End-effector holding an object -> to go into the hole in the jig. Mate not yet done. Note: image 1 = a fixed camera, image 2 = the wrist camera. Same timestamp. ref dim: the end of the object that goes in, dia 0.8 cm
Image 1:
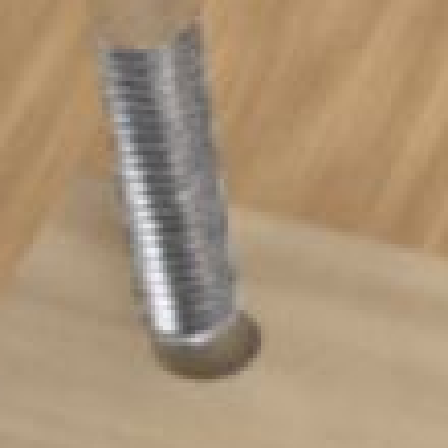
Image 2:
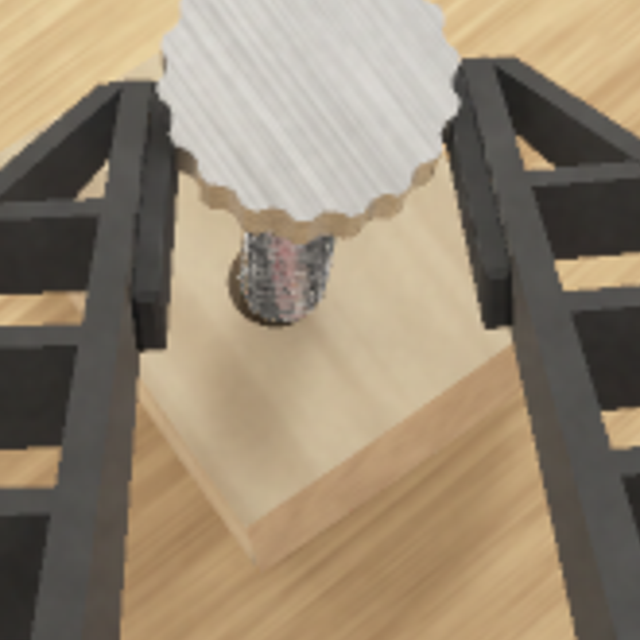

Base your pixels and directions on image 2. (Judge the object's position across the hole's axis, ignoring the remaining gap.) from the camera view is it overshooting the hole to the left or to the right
to the right

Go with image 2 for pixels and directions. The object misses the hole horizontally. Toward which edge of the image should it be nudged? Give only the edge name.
left

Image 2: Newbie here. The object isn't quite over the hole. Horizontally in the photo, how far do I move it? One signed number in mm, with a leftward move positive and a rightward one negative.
+1 mm

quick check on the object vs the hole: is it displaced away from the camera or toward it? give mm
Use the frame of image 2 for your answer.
toward the camera, 1 mm

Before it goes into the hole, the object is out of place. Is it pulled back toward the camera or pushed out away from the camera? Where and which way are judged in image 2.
Pulled back

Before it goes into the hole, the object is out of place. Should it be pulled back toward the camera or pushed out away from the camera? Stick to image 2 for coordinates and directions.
Pushed out

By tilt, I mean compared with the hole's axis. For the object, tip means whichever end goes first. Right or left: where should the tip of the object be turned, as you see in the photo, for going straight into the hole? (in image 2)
right

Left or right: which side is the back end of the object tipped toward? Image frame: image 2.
Right

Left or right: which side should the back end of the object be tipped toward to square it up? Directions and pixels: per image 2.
Left

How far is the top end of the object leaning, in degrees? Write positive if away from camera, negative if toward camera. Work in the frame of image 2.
-2°

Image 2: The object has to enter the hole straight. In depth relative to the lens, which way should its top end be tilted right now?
Away from the lens

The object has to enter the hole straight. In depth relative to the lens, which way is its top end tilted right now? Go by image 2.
Toward the lens
